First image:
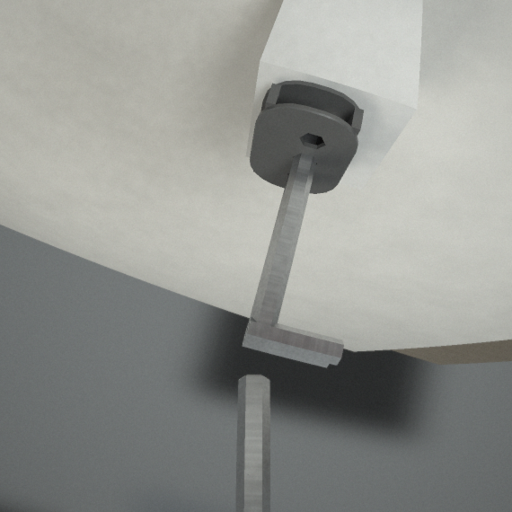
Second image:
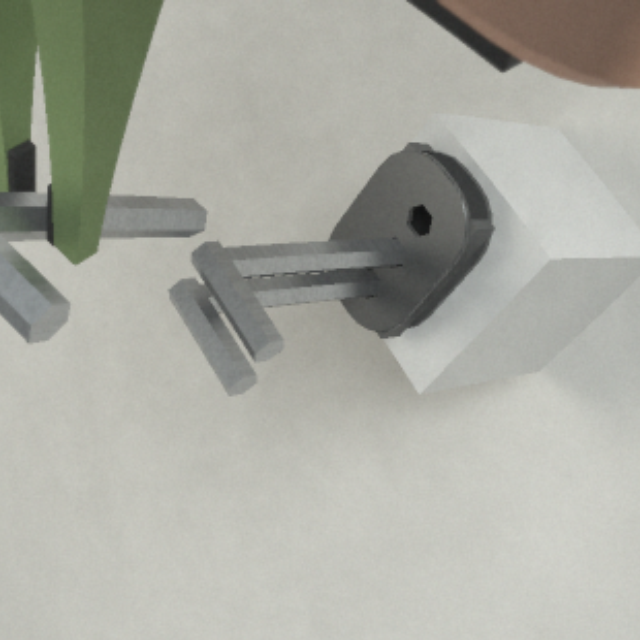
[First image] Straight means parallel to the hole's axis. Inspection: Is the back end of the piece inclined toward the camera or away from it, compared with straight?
The back end is inclined 16.4° toward the camera.
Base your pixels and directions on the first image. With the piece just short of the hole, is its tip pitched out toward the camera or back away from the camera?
Back away from the camera
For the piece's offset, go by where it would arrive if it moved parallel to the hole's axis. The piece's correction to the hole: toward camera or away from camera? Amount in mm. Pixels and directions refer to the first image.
Away from camera, 3.8 mm.
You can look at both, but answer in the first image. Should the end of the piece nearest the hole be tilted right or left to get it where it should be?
right
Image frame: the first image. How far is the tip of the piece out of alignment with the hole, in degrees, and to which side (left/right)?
13.0 degrees, left
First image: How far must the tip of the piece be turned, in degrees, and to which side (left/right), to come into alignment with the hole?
13.0 degrees, right
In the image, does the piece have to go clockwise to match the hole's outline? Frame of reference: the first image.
Yes.
